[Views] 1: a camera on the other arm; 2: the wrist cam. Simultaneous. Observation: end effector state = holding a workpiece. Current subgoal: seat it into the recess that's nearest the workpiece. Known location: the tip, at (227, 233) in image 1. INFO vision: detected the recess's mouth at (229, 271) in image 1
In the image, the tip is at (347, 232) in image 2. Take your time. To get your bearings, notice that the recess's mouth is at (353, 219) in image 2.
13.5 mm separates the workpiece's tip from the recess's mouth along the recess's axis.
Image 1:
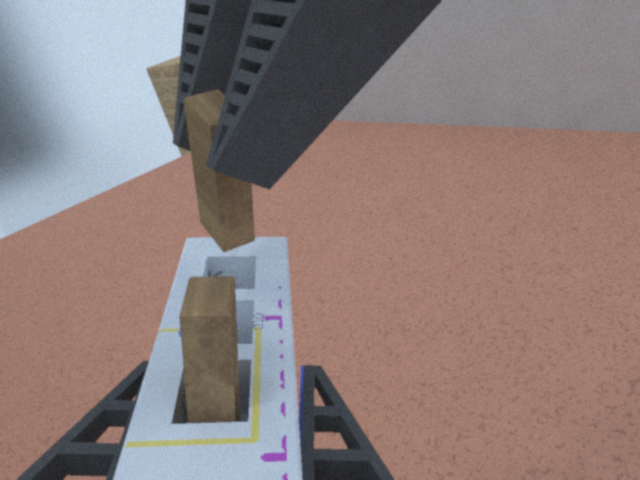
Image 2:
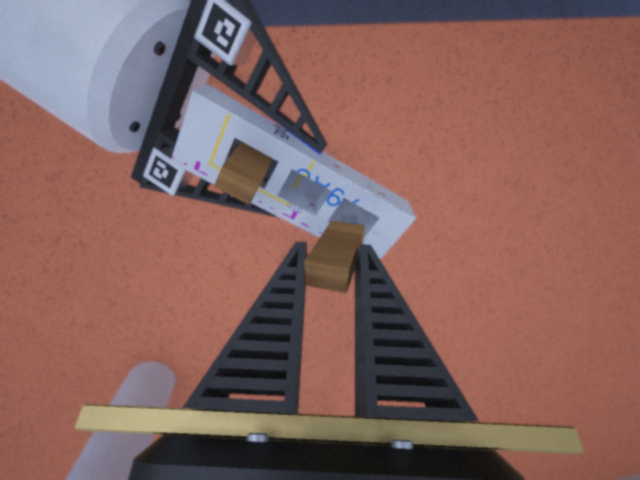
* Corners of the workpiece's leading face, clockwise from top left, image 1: (203, 225), (229, 215), (251, 242), (225, 252)
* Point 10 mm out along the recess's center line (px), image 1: (228, 239)
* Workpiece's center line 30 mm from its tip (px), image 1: (217, 135)
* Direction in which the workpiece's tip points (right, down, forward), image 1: [-0.02, 0.76, 0.65]
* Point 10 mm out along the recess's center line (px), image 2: (354, 231)
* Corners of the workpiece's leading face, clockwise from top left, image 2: (332, 221), (363, 225), (361, 242), (331, 238)
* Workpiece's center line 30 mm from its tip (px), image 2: (330, 266)
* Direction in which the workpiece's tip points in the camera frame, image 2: [0.26, -0.40, 0.88]
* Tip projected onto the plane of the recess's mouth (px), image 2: (346, 216)
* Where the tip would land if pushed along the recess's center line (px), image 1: (229, 278)

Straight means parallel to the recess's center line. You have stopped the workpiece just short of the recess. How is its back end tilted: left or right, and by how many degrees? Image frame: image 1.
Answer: Left, 2.5°

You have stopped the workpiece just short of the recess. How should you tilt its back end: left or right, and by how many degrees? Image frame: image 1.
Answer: Right, 2.5°

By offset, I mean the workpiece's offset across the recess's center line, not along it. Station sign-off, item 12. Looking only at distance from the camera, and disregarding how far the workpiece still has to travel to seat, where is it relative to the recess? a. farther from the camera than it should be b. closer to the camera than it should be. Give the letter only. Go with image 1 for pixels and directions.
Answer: b

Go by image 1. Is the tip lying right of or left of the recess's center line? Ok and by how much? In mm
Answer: Left, 0.2 mm

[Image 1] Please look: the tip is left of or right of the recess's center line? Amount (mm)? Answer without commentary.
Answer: Left, 0.2 mm

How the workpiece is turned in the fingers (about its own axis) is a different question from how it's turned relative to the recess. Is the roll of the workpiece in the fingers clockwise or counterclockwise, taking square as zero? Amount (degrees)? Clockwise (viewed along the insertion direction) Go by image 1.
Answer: 0.0°

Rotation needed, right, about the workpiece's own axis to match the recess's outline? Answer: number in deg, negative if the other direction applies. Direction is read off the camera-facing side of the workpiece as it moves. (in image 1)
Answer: -29.0

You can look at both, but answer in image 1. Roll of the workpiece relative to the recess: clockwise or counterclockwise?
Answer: Counterclockwise

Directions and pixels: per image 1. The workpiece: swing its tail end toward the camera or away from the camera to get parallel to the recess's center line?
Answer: Away

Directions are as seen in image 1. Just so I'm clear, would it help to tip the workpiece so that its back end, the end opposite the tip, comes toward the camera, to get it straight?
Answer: No
